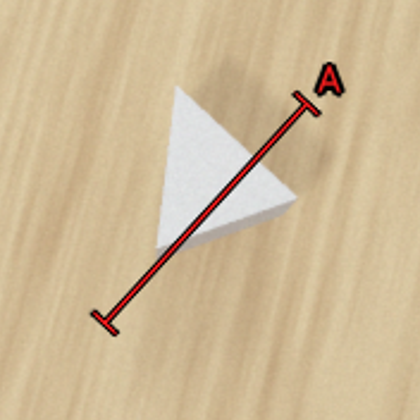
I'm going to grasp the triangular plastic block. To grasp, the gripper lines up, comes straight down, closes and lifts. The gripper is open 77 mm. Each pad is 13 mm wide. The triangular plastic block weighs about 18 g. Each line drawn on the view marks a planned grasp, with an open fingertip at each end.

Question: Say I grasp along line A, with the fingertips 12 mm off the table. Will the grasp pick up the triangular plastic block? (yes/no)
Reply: yes
